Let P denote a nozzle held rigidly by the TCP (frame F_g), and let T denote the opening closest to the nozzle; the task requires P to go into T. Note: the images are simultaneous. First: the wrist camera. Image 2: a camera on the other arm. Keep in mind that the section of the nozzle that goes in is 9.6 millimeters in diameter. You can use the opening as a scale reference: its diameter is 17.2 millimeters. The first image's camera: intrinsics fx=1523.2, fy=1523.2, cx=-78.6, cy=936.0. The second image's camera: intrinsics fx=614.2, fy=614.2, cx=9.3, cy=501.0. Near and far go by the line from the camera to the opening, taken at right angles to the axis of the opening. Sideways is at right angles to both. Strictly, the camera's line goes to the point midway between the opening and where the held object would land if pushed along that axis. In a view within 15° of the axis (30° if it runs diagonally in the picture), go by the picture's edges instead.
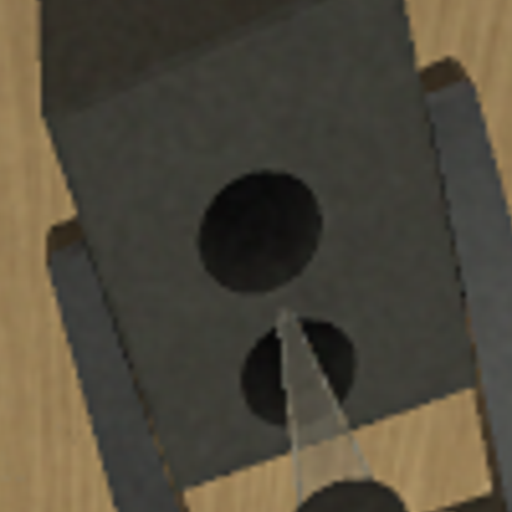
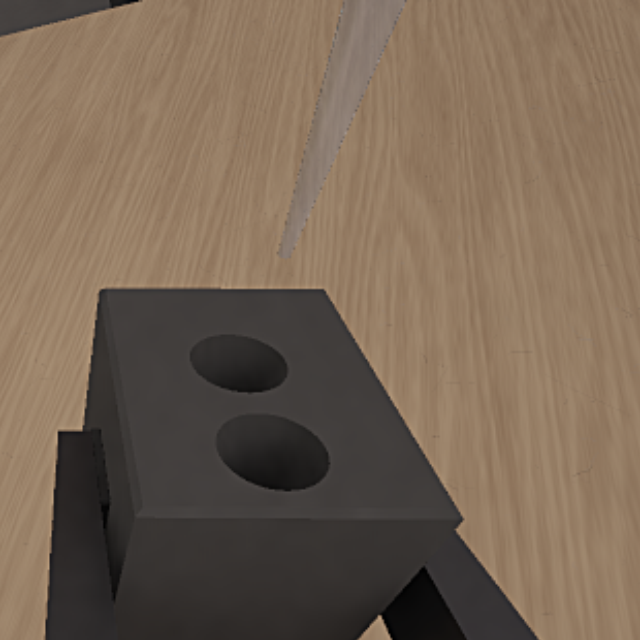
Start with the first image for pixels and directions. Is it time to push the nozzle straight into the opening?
Yes. It's lined up and straight, so push it straight in.
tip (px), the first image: (285, 315)
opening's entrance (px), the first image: (259, 234)
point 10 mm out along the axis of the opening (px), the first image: (267, 264)
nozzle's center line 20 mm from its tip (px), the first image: (306, 388)
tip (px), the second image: (283, 255)
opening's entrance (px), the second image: (238, 362)
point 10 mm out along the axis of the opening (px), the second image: (255, 313)
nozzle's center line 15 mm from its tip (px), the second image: (322, 147)
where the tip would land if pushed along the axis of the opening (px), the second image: (243, 369)
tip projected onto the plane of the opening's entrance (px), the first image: (266, 247)
